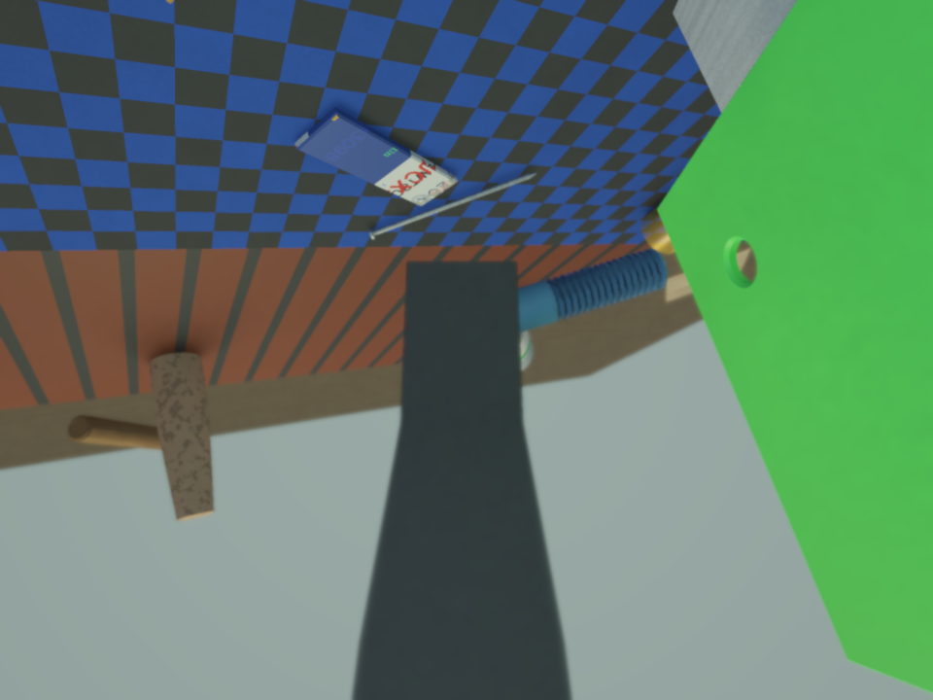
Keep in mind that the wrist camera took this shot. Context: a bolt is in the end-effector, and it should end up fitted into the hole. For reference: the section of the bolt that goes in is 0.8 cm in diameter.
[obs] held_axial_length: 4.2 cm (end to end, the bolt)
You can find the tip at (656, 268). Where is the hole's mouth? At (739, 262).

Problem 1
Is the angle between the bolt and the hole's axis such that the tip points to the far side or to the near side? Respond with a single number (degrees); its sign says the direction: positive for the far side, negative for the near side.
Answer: +1
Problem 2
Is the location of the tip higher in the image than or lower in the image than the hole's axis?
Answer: higher
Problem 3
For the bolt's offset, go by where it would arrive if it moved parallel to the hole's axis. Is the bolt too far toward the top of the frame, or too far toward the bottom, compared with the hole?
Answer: Too far toward the top
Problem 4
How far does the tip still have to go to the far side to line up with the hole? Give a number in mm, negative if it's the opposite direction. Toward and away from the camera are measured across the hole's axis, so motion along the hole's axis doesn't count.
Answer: -0.4
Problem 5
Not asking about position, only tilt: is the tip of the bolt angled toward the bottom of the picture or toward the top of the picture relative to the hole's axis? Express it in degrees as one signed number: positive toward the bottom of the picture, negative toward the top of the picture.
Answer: -2
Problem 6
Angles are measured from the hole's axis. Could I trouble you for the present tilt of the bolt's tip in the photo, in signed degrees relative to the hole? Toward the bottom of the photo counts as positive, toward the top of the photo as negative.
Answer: -2°
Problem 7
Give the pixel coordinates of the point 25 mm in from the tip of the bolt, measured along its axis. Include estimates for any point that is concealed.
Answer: (528, 307)
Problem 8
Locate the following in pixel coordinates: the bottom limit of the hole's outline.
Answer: (744, 284)
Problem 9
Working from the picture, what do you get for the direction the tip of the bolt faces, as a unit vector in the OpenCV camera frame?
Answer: [0.95, -0.29, 0.10]
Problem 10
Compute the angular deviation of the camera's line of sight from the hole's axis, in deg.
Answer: 57°
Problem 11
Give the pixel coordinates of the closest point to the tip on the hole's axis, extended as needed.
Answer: (661, 282)
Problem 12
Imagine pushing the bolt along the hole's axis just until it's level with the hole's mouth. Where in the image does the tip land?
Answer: (734, 248)
